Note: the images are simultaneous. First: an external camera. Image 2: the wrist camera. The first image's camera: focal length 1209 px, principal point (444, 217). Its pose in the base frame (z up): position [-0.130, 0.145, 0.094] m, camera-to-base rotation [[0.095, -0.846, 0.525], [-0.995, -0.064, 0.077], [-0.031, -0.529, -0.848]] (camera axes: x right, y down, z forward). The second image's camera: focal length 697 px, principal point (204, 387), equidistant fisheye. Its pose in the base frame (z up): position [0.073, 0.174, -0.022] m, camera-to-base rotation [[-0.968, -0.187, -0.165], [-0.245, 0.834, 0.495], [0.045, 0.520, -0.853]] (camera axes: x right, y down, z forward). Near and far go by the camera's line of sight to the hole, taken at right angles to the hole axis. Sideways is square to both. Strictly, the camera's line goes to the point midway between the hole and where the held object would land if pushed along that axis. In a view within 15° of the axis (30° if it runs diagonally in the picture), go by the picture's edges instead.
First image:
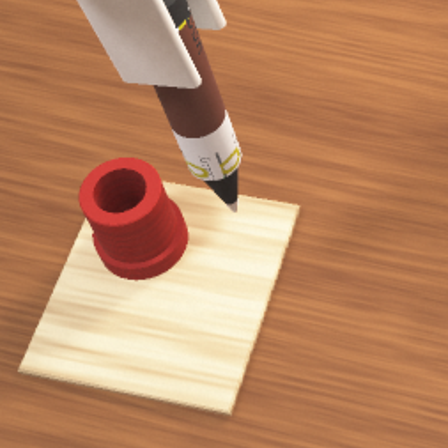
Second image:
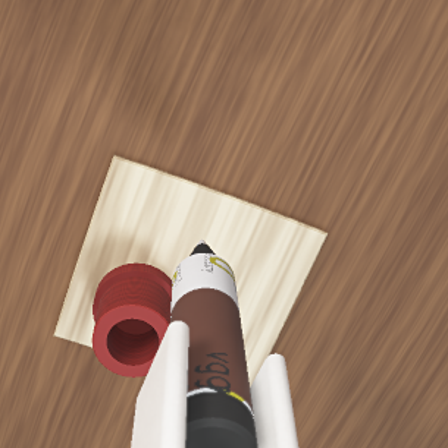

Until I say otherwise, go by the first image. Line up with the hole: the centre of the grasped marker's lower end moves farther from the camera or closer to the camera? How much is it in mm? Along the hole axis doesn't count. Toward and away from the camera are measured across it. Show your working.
The first image: leading end at (235, 210), hole at (119, 190)
The second image: leading end at (202, 242), hole at (132, 342)
Let g be the gap along the axis, d the offset away from the first image's camera, and s the offset to the right in the first image
s ≈ 28.9 mm
In the first image it looks -18.5 mm out along the axis: 0.6 g + 0.8 d - 0.05 s = -18.5
In the second image it looks 15.7 mm across the axis (right is positive): -0.92 d - 0.4 s = 15.7
Solving: g = 11.1 mm, d = -29.6 mm
So: farther, 29.6 mm
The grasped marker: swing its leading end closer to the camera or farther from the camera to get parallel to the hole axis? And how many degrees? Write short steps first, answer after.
Leading end at (235, 210)
50 mm back along its center line: (192, 102)
If it were straight, that would be at (200, 105)
The difference has a component of 5.4 px farther from the camera
At about 3.08 px/mm, that's 5.4 / 3.08 = 1.8 mm
Its rear end leans asin(1.8 / 50) = 2° that way, so its leading end points closer to the camera
So: farther, 2°
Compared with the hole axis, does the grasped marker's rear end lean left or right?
left
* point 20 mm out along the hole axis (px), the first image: (102, 152)
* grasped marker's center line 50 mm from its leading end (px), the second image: (206, 331)
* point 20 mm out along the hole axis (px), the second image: (129, 375)
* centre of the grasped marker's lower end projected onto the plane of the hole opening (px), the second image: (200, 229)
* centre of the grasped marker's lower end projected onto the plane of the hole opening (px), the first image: (241, 230)
